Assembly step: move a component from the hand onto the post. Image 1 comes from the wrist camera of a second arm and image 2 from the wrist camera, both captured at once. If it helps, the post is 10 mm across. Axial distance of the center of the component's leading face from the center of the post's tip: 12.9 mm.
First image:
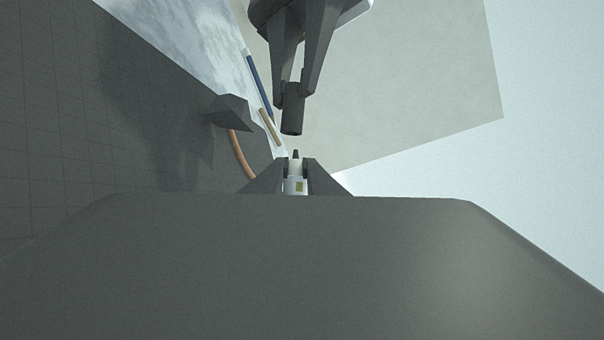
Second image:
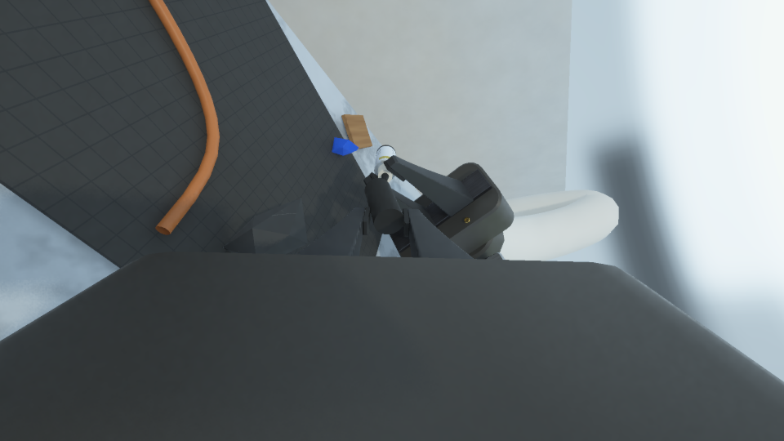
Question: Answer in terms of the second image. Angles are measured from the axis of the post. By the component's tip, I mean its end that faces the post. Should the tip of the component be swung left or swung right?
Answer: It should be swung right.
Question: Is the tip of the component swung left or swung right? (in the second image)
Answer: It's swung left.
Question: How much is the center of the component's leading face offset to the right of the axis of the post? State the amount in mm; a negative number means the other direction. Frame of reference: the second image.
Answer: -3.9
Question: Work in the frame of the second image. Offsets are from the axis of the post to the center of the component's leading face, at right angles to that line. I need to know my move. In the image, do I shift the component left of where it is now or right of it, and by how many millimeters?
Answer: Right of it, 3.9 mm
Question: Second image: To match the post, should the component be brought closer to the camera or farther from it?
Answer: Closer
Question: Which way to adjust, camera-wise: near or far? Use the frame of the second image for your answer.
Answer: Near.
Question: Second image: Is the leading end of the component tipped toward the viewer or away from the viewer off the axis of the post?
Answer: toward
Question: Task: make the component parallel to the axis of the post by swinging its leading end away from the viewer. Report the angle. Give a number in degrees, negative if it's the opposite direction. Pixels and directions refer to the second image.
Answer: 6
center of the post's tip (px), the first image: (295, 150)
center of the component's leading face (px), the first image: (290, 133)
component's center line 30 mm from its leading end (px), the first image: (295, 90)
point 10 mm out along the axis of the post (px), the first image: (296, 136)
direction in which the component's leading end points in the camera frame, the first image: [-0.10, 0.99, -0.07]
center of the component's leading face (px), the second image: (377, 189)
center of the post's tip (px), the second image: (384, 180)
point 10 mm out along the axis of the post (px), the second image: (384, 186)
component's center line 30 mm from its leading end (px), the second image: (388, 218)
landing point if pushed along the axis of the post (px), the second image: (378, 181)
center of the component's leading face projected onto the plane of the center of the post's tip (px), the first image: (290, 151)
